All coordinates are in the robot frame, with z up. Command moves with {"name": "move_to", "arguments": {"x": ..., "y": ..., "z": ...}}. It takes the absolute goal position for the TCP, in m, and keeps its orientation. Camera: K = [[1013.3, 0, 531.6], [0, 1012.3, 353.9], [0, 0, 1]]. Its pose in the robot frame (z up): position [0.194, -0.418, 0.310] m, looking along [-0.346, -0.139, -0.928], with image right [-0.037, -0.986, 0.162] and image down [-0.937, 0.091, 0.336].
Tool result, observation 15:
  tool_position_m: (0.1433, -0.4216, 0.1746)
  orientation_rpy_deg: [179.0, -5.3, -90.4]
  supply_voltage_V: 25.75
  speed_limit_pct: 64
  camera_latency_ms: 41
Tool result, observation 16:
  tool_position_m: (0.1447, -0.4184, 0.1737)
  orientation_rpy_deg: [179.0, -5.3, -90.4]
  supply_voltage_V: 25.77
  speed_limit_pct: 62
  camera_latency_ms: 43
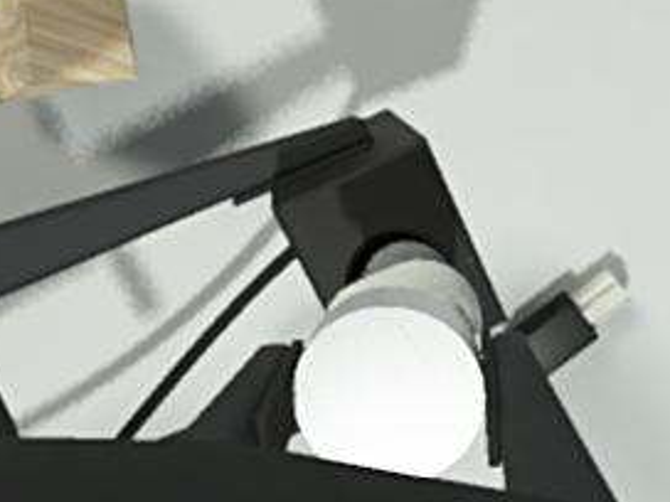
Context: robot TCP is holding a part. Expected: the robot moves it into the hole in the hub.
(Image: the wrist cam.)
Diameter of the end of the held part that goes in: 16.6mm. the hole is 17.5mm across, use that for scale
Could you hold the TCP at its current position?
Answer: {"name": "move_to", "arguments": {"x": 0.1447, "y": -0.4184, "z": 0.1737}}

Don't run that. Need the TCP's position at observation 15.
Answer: (0.1433, -0.4216, 0.1746)

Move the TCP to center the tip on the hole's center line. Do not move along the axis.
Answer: {"name": "move_to", "arguments": {"x": 0.1451, "y": -0.4167, "z": 0.1738}}
